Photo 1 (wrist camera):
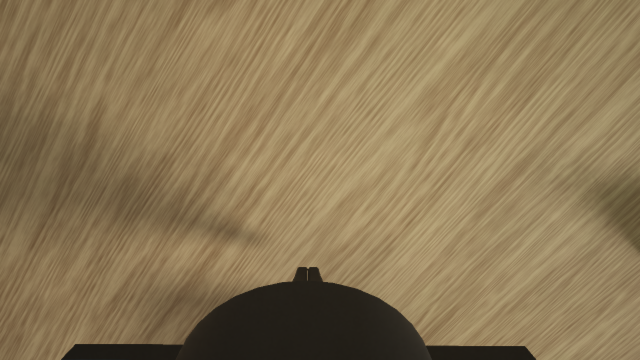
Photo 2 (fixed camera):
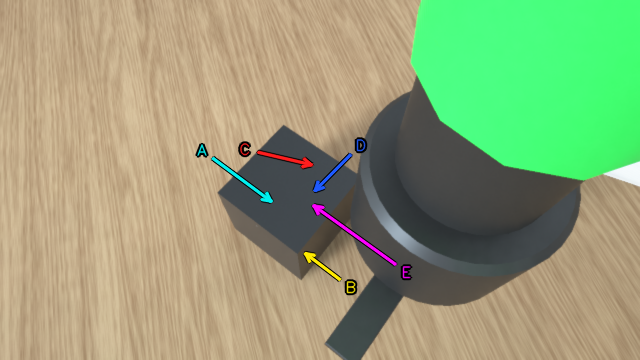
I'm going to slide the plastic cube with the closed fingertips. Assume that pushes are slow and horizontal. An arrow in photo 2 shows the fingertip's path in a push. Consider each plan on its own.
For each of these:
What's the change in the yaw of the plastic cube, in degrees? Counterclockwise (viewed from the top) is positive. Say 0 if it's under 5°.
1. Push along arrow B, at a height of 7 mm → -7
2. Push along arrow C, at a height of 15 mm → -37
